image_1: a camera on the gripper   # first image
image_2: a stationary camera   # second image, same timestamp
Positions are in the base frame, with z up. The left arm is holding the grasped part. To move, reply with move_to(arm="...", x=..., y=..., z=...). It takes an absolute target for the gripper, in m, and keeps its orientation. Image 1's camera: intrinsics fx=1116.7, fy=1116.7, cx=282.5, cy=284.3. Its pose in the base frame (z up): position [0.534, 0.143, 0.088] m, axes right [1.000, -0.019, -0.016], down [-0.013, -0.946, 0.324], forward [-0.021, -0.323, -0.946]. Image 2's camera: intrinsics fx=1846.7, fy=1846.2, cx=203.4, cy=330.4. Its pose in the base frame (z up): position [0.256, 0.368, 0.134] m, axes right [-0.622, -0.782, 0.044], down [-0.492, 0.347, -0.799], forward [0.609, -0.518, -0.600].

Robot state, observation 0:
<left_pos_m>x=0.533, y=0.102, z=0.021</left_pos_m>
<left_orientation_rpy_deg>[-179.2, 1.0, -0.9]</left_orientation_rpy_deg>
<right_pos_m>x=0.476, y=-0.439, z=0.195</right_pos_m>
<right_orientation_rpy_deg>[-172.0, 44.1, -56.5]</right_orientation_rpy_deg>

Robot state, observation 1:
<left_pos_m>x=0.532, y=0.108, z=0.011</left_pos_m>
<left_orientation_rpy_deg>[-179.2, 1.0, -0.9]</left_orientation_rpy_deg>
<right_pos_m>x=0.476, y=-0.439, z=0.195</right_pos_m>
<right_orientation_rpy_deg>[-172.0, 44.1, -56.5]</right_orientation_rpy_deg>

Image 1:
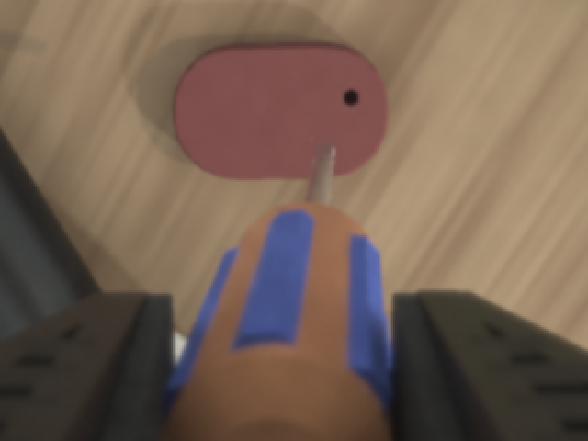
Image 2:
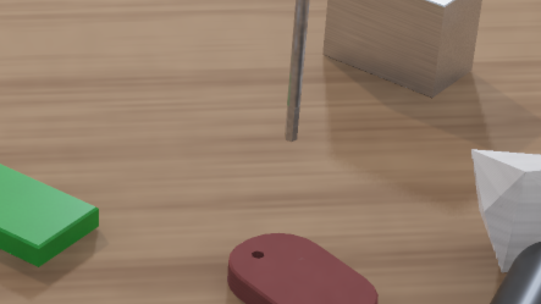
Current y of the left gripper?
0.108 m
